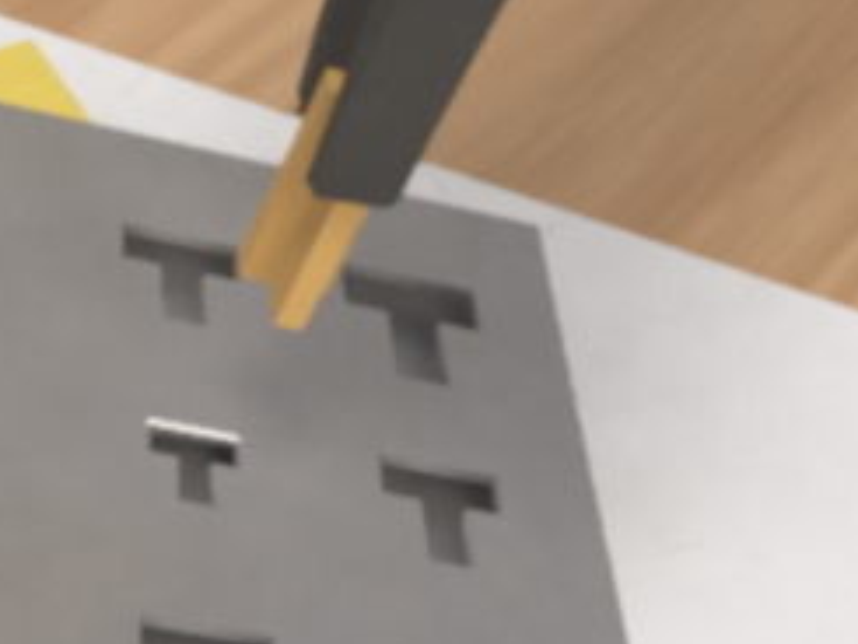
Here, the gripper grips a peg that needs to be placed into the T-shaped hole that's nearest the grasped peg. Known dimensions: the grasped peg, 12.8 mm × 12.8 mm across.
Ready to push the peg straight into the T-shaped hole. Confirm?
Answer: Yes. It's lined up and straight, so push it straight in.

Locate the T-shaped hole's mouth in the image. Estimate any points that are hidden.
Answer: (196, 465)

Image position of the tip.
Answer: (282, 299)

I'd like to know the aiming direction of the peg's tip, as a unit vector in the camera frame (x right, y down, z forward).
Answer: [-0.35, 0.75, 0.56]

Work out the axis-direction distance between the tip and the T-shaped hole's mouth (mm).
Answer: 35.3 mm

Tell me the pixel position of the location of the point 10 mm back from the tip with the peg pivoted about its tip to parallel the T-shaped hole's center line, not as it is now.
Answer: (307, 249)

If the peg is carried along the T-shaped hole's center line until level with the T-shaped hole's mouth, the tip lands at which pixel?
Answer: (198, 466)

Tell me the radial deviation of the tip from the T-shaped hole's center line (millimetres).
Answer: 0.3 mm
